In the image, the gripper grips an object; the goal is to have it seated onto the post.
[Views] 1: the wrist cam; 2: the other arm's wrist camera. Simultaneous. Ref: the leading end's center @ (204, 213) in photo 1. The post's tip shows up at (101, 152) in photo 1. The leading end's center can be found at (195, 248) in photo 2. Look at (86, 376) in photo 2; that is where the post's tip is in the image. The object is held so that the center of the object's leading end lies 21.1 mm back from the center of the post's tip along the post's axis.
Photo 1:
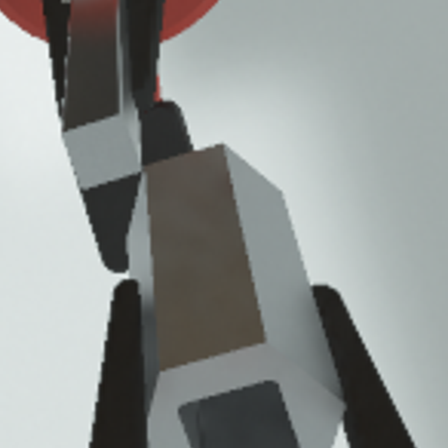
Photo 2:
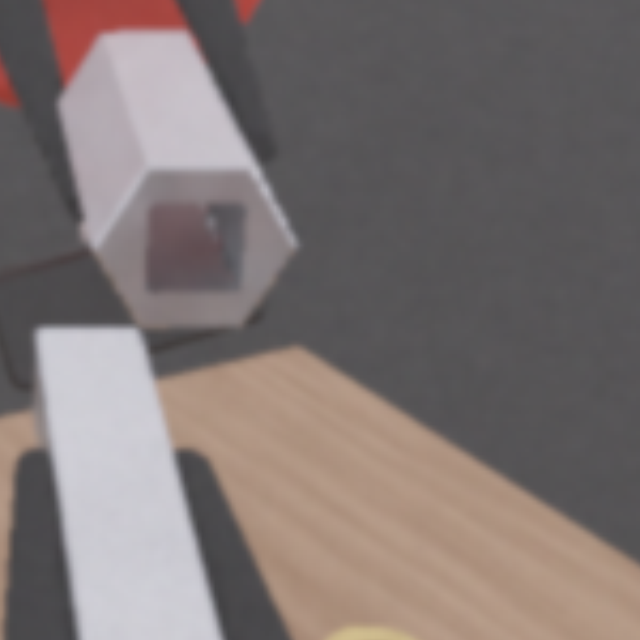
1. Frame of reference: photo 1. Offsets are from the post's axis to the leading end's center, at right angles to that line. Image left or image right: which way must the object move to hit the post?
Image left

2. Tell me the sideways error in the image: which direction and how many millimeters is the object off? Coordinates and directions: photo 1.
Right, 13 mm

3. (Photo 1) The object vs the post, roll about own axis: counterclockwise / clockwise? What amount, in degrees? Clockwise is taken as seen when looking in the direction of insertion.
clockwise, 1 degree
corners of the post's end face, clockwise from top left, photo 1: (59, 133), (122, 113), (143, 170), (81, 190)
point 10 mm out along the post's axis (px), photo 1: (101, 182)
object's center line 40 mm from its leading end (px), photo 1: (235, 400)
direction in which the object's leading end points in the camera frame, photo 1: [0.01, -0.34, 0.94]
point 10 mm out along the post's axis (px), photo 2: (77, 327)
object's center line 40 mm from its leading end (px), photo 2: (146, 116)
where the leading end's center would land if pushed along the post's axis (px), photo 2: (229, 343)
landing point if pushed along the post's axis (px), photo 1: (193, 145)
